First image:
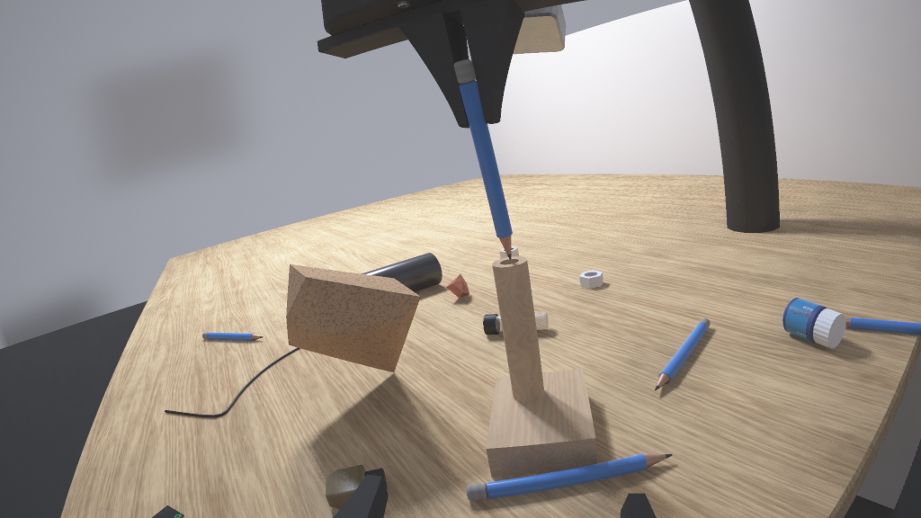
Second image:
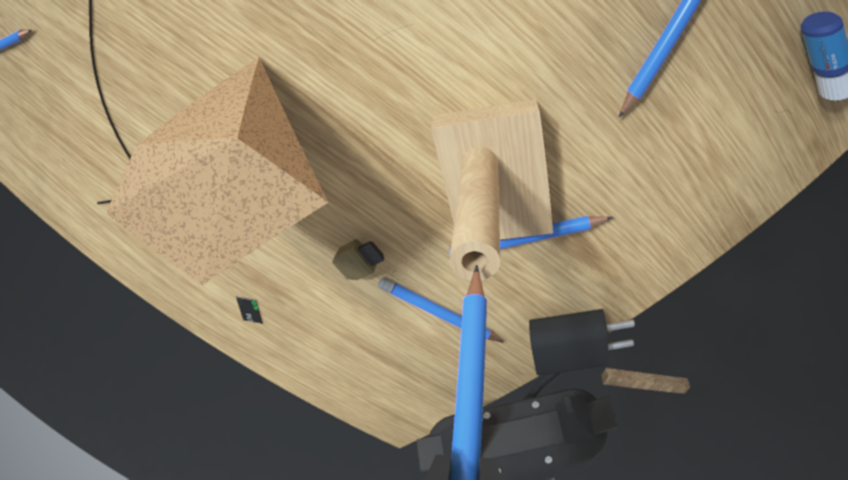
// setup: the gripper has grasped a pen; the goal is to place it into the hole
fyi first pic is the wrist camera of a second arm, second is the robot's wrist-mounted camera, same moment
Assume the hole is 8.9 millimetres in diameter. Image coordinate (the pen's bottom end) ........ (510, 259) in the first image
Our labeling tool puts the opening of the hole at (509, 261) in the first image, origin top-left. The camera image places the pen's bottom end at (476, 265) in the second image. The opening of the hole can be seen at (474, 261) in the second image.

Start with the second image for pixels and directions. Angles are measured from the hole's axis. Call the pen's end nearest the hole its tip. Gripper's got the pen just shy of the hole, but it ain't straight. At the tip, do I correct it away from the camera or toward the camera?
Away
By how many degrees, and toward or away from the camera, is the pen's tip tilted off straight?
15 degrees, toward the camera.
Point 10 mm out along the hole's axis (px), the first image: (506, 241)
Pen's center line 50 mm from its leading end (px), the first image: (486, 158)
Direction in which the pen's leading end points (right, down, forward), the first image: [0.24, 0.84, 0.48]
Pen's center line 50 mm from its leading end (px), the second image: (468, 415)
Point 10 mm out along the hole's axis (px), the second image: (473, 282)
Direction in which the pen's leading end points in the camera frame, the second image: [0.10, -0.78, 0.62]
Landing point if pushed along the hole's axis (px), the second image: (476, 262)
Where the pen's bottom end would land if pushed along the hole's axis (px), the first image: (510, 261)
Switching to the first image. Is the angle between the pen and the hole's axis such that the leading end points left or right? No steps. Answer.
Right
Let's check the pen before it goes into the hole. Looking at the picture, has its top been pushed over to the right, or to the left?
Left
